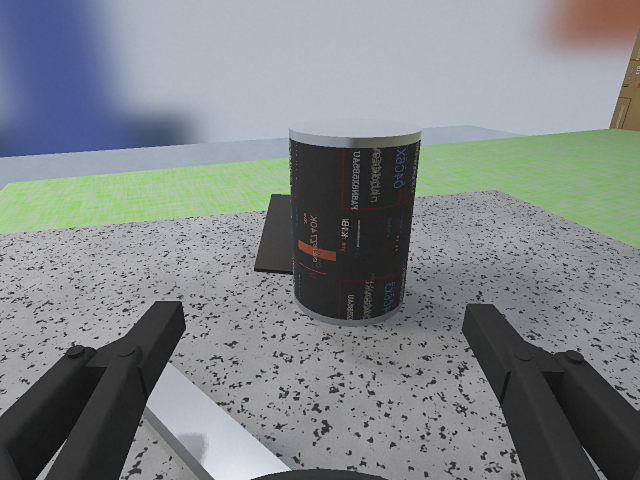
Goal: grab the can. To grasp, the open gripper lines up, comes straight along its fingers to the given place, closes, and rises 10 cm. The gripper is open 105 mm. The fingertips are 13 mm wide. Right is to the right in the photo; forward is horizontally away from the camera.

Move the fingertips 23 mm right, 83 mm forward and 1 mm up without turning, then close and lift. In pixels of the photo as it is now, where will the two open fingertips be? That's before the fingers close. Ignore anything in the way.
(270, 228) and (454, 230)

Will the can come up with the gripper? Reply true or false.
false

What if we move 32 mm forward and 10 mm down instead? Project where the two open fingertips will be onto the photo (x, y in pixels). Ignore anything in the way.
(209, 292) and (436, 294)

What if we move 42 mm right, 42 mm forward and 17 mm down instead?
(301, 294) and (514, 296)

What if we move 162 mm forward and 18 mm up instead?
(251, 166) and (392, 167)
